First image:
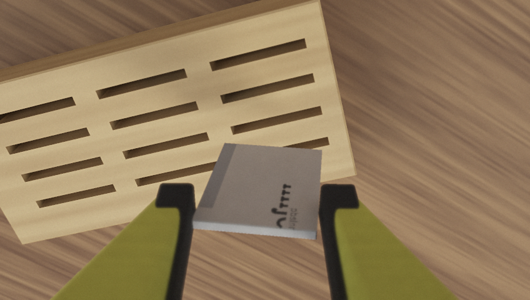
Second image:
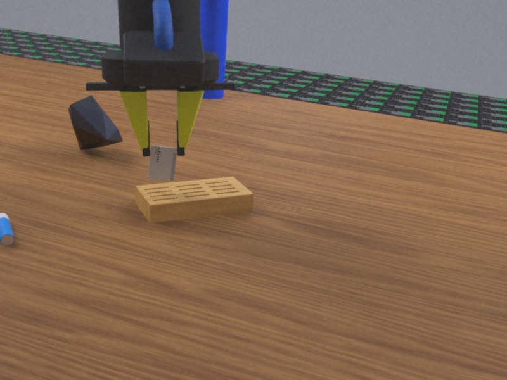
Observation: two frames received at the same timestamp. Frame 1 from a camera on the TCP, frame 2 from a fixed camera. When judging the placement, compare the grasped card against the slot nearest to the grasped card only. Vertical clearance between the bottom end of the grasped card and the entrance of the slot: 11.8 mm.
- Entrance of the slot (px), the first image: x=275, y=120
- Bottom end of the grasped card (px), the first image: x=272, y=149
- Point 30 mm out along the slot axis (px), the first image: x=273, y=179
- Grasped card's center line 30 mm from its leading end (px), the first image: x=255, y=223
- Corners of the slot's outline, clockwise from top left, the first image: x=230, y=126, x=320, y=105, x=322, y=114, x=232, y=134
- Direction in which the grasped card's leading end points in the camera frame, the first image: [0.13, -0.47, 0.87]
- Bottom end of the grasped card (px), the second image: x=160, y=179
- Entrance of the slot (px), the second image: x=159, y=191
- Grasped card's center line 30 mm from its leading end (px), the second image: x=164, y=148
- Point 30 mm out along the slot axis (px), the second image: x=160, y=161
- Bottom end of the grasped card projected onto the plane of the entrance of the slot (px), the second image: x=160, y=190
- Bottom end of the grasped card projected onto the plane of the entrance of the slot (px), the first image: x=273, y=129

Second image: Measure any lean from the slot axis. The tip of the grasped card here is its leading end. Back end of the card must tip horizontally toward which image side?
Left

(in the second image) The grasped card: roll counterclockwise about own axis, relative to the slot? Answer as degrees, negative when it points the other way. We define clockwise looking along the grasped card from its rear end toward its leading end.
-16

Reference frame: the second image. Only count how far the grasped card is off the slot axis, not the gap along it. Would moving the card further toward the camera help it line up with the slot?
Yes

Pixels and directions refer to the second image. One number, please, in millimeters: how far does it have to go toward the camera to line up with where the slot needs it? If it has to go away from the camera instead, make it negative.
+2.5 mm
